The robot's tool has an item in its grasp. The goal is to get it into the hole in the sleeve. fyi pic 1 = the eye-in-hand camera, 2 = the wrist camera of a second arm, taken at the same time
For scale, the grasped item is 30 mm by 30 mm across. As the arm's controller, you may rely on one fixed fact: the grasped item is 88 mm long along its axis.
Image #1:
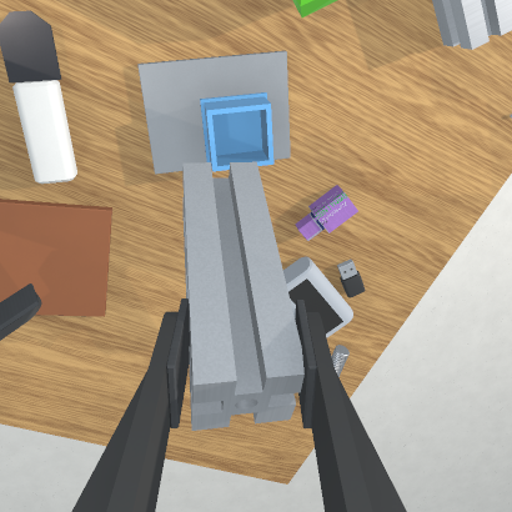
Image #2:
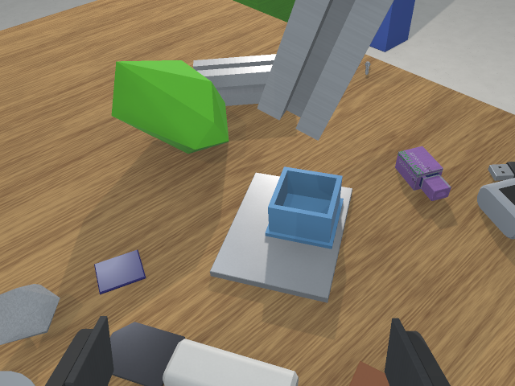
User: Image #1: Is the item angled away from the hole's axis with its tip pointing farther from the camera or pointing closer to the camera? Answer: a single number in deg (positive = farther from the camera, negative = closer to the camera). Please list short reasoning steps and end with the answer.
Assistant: Tip at x=218, y=189
50 mm back along its center line: x=231, y=288
If it were straight, that would be at x=233, y=249
The difference has a component of 40.6 px farther from the camera
At about 2.55 px/mm, that's 40.6 / 2.55 = 15.9 mm
Its rear end leans asin(15.9 / 50) = 19° that way, so its tip points closer to the camera
=> -19
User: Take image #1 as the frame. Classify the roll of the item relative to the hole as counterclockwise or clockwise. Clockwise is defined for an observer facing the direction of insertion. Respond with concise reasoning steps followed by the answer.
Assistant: Across its tip, its midline runs from x=183, y=190 to x=253, y=188
Matched to the hole, that would run from x=183, y=193 to x=253, y=185
So it's rolled about 6° clockwise
=> Clockwise
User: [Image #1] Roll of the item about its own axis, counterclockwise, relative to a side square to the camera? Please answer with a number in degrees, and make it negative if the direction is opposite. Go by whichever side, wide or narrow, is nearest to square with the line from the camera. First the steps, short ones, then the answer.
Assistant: Across its tip, its midline runs from x=183, y=190 to x=253, y=188
Square to the camera, that would run from x=183, y=194 to x=253, y=185
So it's rolled about 8° clockwise
=> -8
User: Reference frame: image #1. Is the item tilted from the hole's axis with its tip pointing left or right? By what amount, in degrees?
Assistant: Right, 7 degrees
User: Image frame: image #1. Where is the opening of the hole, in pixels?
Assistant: x=241, y=138
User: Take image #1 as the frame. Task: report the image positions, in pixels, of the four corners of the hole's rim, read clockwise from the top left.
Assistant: x=212, y=115, x=266, y=109, x=268, y=160, x=217, y=166
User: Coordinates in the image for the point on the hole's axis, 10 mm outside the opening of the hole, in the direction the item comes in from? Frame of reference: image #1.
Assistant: x=244, y=143
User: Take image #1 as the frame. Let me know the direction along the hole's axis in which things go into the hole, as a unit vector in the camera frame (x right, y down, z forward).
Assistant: [-0.16, -0.35, 0.92]
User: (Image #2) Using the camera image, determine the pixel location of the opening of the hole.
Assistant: x=306, y=191
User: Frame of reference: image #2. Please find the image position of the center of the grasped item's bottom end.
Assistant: x=299, y=106
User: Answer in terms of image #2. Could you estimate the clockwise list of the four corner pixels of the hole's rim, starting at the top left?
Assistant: x=287, y=170, x=336, y=178, x=327, y=214, x=274, y=204
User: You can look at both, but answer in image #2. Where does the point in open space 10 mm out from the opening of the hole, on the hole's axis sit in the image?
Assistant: x=306, y=178
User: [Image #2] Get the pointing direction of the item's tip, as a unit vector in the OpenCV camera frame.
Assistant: [-0.26, 0.60, 0.76]
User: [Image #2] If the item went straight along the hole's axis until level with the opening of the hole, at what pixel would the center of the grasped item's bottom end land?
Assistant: x=297, y=215
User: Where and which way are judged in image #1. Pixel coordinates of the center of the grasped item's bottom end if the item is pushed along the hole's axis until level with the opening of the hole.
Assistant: x=206, y=141
